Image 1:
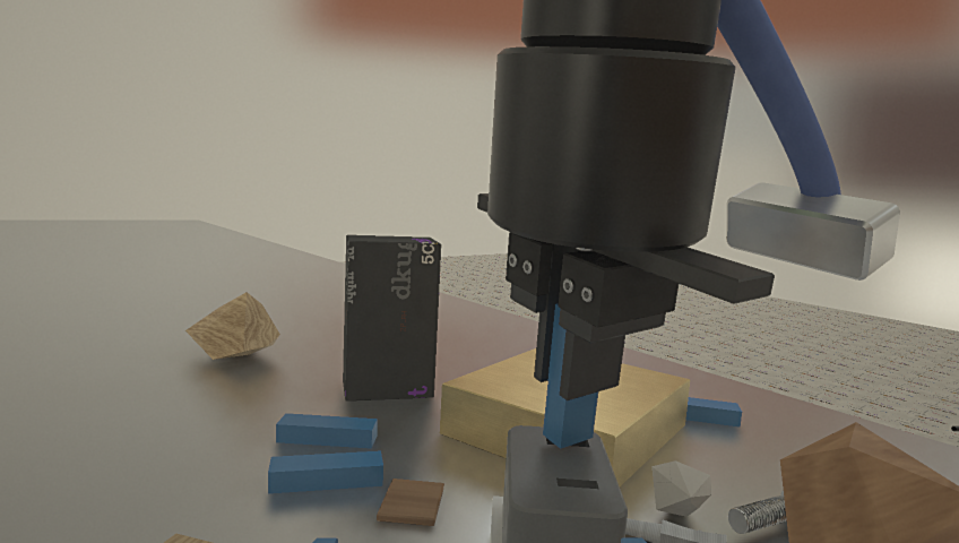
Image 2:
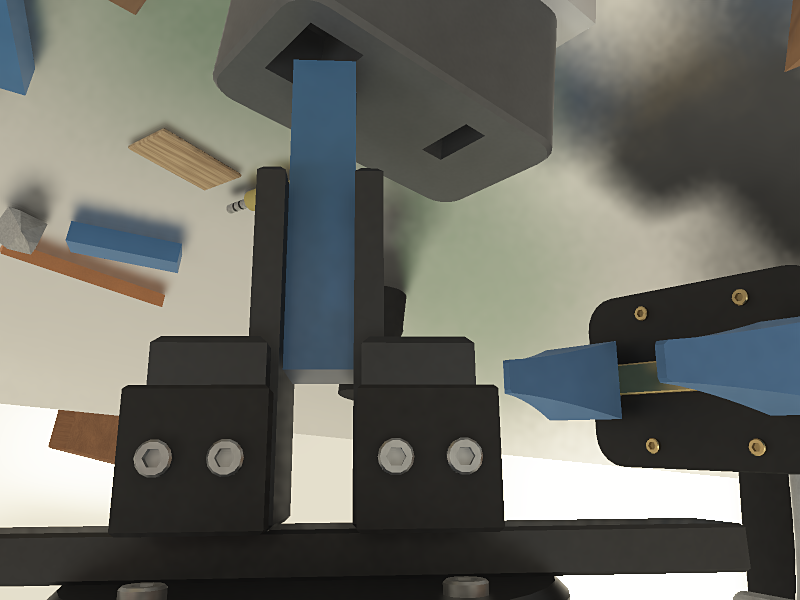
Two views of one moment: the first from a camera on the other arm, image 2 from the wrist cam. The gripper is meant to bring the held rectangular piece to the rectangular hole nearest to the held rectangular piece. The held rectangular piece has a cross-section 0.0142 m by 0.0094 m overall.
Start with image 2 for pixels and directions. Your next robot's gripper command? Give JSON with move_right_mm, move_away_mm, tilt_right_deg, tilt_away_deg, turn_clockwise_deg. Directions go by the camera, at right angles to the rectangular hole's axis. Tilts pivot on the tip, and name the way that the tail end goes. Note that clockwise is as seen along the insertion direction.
{"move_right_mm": -2.9, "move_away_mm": -1.7, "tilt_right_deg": -8, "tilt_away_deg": -3, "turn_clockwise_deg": 35}
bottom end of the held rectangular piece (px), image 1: (567, 436)
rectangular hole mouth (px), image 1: (567, 439)
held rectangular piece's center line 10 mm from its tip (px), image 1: (570, 409)
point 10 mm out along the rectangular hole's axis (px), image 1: (569, 412)
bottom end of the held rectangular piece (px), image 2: (327, 86)
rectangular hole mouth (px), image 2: (312, 61)
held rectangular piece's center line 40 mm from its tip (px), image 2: (322, 328)
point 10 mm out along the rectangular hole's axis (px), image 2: (303, 114)
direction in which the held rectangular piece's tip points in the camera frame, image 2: [-0.01, -0.97, 0.26]
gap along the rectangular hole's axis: 0.3 cm
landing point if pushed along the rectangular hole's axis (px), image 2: (329, 72)
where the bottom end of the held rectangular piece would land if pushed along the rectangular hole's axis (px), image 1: (567, 443)
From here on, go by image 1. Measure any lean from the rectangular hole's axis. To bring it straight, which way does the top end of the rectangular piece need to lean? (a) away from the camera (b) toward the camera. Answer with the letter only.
a
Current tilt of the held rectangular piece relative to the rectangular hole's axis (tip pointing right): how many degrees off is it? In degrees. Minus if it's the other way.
-1
